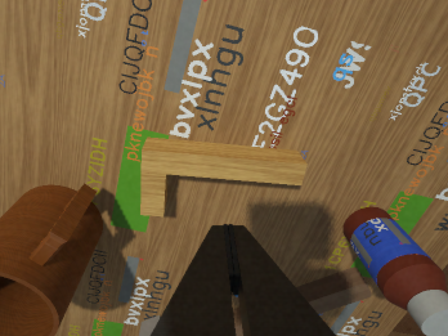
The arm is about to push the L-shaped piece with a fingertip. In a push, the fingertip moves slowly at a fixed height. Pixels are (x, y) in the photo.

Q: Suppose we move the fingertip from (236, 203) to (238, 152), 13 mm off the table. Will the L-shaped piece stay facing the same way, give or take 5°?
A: No
